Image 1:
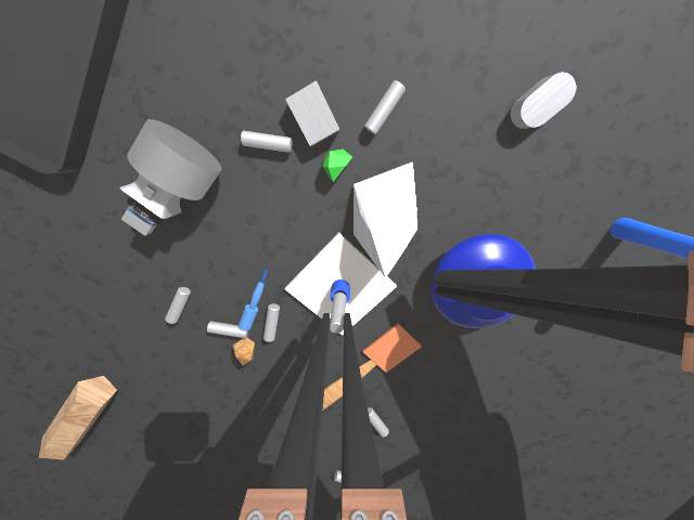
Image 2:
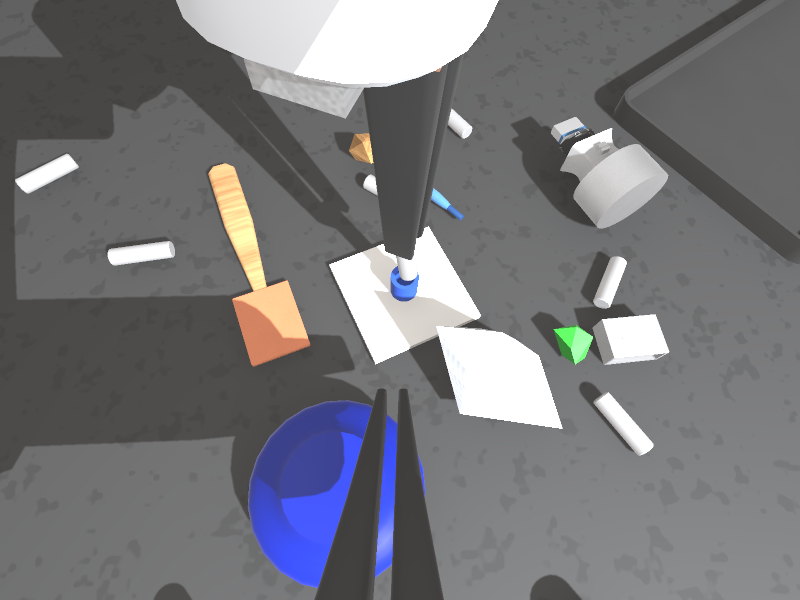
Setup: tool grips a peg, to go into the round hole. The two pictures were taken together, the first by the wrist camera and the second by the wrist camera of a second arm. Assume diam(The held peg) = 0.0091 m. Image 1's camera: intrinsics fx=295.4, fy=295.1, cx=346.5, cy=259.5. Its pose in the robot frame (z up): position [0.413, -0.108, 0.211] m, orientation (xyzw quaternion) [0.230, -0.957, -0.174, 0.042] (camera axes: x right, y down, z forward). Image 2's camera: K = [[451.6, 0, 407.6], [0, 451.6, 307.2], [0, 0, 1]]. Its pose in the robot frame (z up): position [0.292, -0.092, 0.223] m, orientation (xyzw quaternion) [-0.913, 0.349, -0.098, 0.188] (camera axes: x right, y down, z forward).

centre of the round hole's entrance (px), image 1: [340, 296]
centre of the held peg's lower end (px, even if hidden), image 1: [340, 297]
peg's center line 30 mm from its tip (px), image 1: [336, 327]
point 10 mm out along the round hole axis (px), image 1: [339, 303]
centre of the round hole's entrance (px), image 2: [404, 276]
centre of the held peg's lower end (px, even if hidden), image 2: [408, 273]
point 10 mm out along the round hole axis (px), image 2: [405, 267]
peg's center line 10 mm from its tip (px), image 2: [406, 261]
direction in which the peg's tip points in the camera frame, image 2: [0.10, 0.51, 0.85]
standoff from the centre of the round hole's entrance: 4.4 mm
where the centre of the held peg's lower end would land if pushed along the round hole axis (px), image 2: [408, 278]
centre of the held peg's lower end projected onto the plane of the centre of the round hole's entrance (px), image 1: [340, 294]
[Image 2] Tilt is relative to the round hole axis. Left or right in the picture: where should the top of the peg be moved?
Right
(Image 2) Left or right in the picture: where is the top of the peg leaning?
Left
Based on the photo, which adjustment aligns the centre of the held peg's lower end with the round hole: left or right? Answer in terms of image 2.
left
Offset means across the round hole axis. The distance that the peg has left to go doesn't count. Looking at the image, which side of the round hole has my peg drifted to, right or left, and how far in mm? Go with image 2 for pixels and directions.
Right, 1.8 mm
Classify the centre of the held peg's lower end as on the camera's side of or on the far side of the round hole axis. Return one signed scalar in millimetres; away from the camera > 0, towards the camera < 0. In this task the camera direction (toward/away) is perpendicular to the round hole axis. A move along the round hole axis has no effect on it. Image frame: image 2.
-0.6
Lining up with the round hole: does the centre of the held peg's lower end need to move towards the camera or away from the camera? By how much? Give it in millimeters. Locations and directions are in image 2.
away, 0.6 mm
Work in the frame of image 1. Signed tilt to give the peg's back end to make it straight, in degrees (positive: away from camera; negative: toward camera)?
-11°
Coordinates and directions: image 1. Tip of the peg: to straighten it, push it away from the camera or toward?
Away
